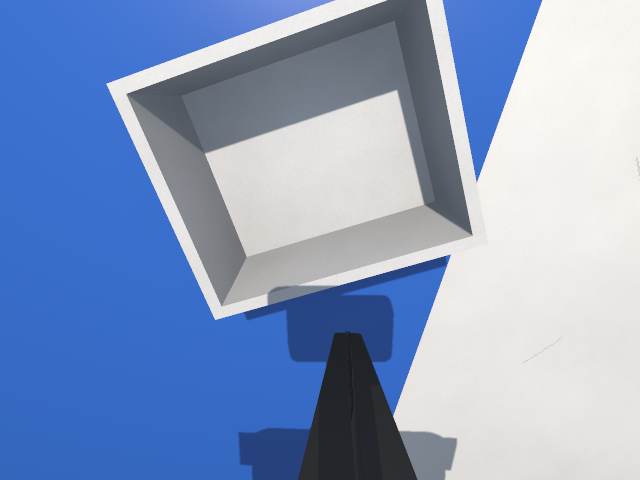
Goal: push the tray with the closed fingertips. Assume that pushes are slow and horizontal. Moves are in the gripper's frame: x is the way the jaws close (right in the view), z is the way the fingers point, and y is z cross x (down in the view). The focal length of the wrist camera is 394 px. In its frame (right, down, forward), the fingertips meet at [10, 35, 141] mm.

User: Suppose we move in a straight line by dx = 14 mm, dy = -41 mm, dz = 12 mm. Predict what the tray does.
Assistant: It slides, and turns counterclockwise by about 15° (seen from above).

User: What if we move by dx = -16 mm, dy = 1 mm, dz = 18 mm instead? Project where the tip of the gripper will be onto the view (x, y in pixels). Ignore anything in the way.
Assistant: [303, 304]

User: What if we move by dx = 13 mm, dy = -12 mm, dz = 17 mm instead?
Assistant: [382, 283]
